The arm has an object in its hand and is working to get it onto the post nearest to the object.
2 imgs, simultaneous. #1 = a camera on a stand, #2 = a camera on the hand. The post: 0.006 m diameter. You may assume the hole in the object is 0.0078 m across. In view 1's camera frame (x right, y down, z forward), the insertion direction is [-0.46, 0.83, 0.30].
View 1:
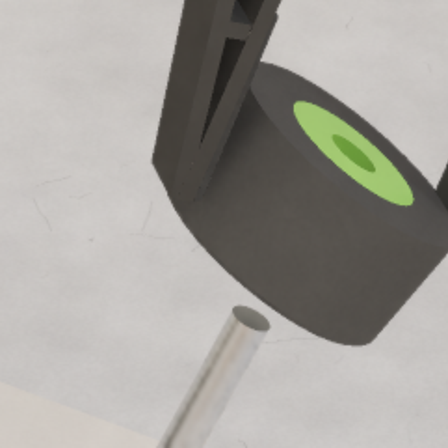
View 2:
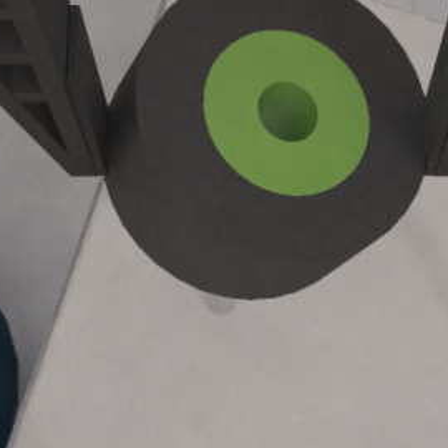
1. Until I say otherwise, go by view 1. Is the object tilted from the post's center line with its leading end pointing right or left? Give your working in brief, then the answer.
Leading end at (267,255)
10 mm back along its center line: (312,202)
If it were straight, that would be at (299,197)
The difference has a component of 13.5 px right
At about 7.19 px/mm, that's 13.5 / 7.19 = 1.9 mm
Its rear end leans asin(1.9 / 10) = 11° that way, so its leading end points left
Answer: left
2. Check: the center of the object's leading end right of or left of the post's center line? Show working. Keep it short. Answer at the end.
Leading end at (267,255), post at (251,318)
Gap along the axis ≈ 10.5 mm
Pushed straight on, it lands at (234,315)
Its miss has a component of 16.5 px left
Scale that way ≈ 7.09 px/mm
Offset = 16.5 / 7.09 = 2.3 mm
Answer: left
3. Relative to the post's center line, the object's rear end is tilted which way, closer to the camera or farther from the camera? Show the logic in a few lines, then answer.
If it were straight, the object would be seen about 66° from end-on
It's seen about 73° from end-on
Its rear end leans 73 - 66 = 7° farther from the camera, so its leading end points closer to the camera
Answer: farther
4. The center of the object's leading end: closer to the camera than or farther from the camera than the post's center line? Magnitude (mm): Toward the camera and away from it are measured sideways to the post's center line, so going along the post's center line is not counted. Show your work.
View 1: leading end at (267,255), post at (251,318)
View 2: leading end at (238,163), post at (252,189)
Let g be the gap along the axis, d the offset away from view 1's camera, and s the offset to the right in view 1
s ≈ -2.3 mm
In view 1 it looks 8.7 mm out along the axis: 0.9 g + 0.43 d = 8.7
In view 2 it looks 2.8 mm out along the axis: 0.34 g + 0.89 d - 0.3 s = 2.8
Solving: g = 10.4 mm, d = -1.6 mm
Answer: 1.6 mm closer
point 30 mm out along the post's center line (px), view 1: (347,145)
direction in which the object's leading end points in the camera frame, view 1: [-0.63, 0.75, 0.17]
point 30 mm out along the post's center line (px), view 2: (277,107)
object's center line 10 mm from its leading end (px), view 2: (263,137)
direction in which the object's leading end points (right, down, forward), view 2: [-0.33, 0.26, 0.91]
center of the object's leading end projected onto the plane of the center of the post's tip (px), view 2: (232,189)
